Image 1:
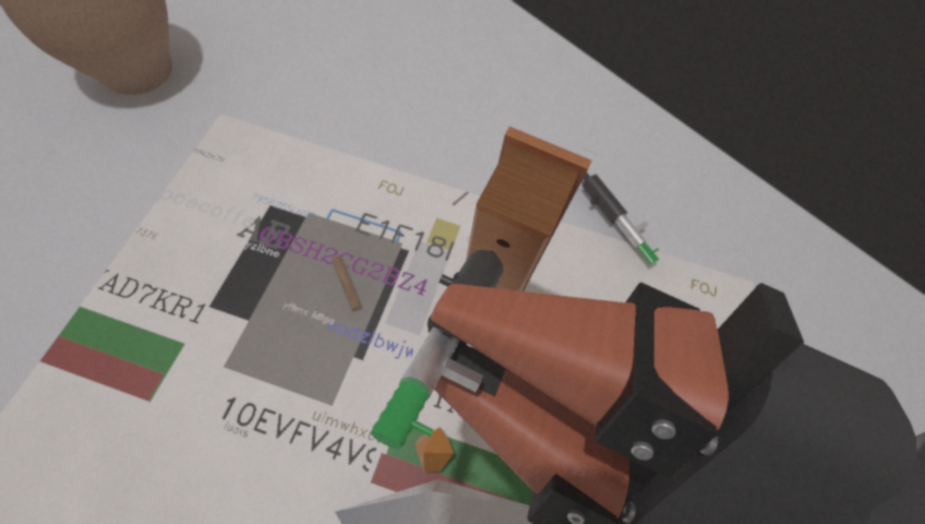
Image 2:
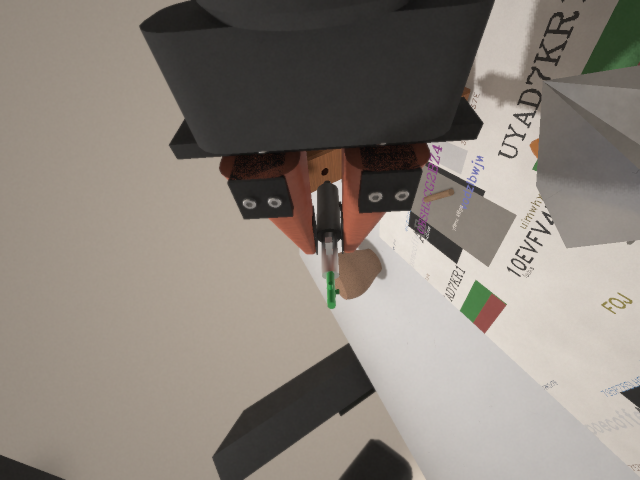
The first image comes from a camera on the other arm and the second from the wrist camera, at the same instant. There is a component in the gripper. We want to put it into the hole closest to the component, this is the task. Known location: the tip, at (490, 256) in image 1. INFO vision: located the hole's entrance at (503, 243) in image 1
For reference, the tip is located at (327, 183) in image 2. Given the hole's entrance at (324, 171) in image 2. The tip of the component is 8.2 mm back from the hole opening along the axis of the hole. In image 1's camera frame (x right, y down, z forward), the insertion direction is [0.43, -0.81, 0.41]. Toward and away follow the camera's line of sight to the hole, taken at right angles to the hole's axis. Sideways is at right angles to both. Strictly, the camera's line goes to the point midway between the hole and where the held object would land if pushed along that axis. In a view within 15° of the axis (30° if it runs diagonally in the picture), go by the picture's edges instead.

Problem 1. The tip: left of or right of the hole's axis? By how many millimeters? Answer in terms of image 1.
Left, 1.9 mm
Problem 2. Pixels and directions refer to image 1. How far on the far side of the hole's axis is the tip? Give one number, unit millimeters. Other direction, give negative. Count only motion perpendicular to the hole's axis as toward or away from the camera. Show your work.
Image 1: tip at (490, 256), hole at (503, 243)
Image 2: tip at (327, 183), hole at (324, 171)
Let g be the gap along the axis, d the offset away from image 1's camera, and s the offset to the right in image 1
s ≈ -1.9 mm
In image 1 it looks 5.7 mm out along the axis: 0.88 g + 0.47 d = 5.7
In image 2 it looks -3.7 mm across the axis (right is positive): 0.83 d + 0.56 s = -3.7
Solving: g = 8.2 mm, d = -3.2 mm
Final answer: -3.2
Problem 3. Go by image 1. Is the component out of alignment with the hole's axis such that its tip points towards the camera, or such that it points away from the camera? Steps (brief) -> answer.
If it were straight, the component would be seen about 64° from end-on
It's seen about 34° from end-on
Its back end leans 64 - 34 = 30° towards the camera, so its tip points away from the camera
Final answer: Away
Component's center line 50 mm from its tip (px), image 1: (436, 351)
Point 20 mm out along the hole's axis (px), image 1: (480, 290)
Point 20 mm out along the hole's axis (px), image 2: (342, 190)
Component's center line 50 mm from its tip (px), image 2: (329, 251)
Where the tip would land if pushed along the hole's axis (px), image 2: (320, 176)
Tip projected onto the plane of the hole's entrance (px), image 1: (500, 237)
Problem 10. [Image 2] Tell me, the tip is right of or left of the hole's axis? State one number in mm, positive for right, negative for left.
-3.7
